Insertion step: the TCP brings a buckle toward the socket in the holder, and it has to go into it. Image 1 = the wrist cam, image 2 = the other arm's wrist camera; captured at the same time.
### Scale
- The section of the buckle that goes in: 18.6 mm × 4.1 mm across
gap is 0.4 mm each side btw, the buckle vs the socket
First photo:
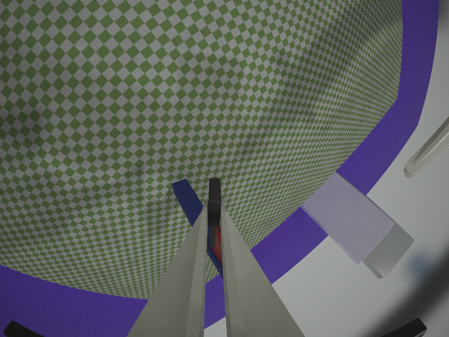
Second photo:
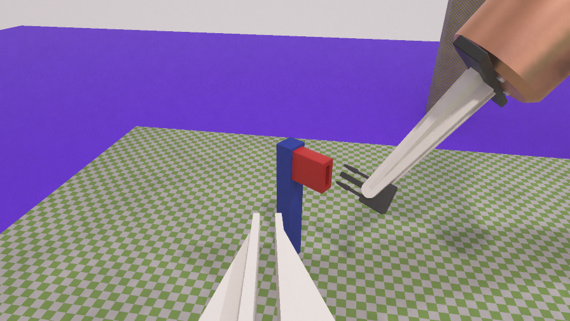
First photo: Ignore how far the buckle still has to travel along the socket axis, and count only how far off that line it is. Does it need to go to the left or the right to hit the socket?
right

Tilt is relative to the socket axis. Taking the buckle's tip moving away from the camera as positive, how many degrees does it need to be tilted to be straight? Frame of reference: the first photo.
6°

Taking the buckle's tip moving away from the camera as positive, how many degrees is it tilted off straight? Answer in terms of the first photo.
-6°

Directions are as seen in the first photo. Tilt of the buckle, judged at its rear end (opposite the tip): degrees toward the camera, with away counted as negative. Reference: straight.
-6°

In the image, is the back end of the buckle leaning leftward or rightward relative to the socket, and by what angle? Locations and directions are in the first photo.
Rightward, 2°

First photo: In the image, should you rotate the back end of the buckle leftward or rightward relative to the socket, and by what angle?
Leftward, 2°

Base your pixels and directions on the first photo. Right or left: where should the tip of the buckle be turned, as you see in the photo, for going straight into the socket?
right

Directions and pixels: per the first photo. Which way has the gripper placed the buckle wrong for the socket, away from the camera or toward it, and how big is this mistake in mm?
Toward the camera, 5 mm.

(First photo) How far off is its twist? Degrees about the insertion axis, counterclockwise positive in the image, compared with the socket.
-28

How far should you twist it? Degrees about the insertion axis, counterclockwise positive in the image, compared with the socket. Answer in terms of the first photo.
+28
